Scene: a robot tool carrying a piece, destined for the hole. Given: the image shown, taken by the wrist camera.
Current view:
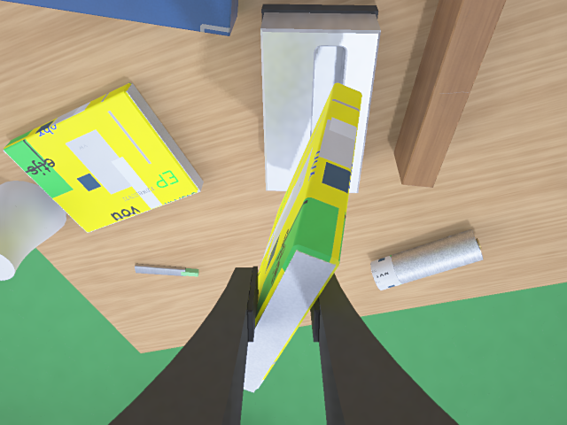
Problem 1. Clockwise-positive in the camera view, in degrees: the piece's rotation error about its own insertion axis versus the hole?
18°

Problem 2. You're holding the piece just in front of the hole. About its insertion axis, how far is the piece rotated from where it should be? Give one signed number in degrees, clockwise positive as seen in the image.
+18°

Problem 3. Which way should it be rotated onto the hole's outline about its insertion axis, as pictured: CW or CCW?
CCW

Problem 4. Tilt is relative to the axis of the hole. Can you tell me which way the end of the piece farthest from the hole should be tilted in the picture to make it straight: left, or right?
Right

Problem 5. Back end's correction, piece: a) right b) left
a

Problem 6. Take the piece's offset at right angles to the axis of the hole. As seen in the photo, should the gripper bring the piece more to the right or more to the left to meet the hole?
It should bring it more to the right.

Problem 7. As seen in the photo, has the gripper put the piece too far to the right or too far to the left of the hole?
It has put it too far to the left.

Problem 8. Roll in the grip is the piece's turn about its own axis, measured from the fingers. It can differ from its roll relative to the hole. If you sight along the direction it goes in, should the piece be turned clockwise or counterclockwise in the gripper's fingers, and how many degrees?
Counterclockwise, 18 degrees

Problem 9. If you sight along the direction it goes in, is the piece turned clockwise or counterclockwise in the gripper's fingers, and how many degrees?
Clockwise, 18 degrees
